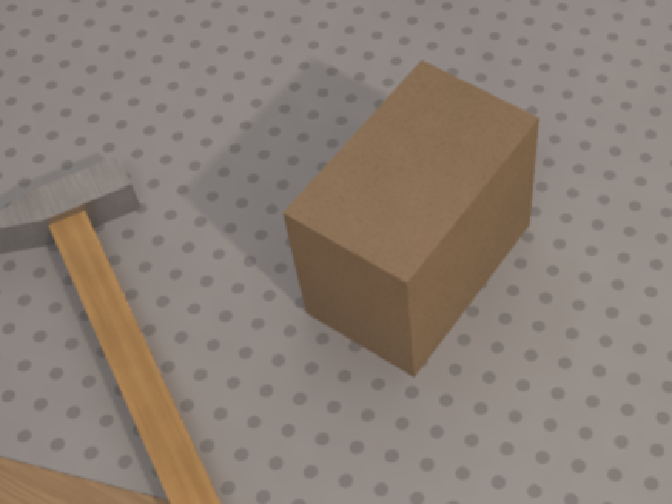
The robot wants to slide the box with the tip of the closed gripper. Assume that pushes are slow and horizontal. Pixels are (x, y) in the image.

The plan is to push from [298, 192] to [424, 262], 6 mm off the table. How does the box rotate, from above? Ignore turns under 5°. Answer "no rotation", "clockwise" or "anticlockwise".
no rotation
